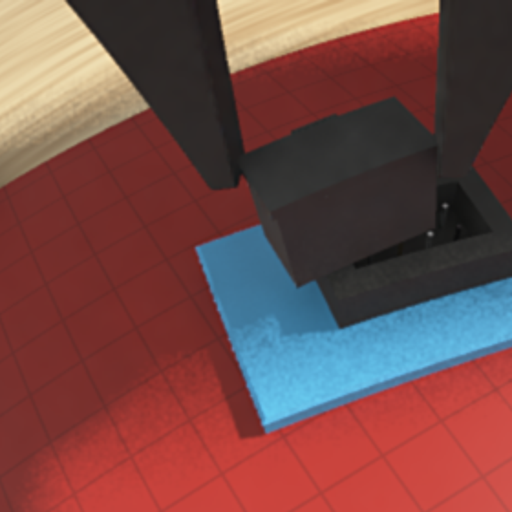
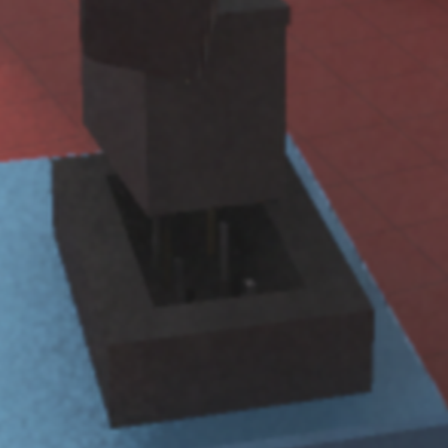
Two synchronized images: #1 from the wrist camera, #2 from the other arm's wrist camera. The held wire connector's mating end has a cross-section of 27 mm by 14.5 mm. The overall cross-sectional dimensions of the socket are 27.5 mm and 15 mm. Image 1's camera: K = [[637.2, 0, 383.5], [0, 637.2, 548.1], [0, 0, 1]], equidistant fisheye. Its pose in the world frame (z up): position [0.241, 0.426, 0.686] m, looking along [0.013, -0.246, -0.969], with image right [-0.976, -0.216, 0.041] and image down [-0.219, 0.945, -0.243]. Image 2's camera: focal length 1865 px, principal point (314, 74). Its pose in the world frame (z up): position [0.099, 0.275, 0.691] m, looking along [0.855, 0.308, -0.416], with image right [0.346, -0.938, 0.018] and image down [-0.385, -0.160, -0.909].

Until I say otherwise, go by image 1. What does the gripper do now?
Tilt the held wire connector's top 5° right, pivoting on its leading end. Turn it 5° clockwise, as seen from its top. Shift the held wire connector 10.9 mm right and 4.8 mm away from the camera. Then slide it straight in.
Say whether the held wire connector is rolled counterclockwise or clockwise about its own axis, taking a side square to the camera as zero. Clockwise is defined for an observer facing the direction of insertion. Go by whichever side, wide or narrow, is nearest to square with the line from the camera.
counterclockwise
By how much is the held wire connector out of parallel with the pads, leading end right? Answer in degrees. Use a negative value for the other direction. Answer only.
3
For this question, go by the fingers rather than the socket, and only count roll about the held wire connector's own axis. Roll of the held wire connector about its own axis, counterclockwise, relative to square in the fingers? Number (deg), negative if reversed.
26
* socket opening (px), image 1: (409, 221)
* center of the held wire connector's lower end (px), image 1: (349, 231)
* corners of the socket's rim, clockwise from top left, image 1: (325, 214), (457, 181), (493, 232), (355, 269)
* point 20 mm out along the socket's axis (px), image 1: (418, 141)
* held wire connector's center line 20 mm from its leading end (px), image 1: (336, 150)
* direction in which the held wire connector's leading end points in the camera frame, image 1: [0.05, 0.22, 0.97]
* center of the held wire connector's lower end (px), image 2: (179, 162)
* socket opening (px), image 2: (200, 228)
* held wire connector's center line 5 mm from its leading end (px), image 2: (178, 118)
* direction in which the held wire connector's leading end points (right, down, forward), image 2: [-0.01, 0.94, 0.33]
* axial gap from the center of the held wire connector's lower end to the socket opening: 1.5 mm
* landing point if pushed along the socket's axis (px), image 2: (179, 175)
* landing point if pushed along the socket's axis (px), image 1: (349, 237)
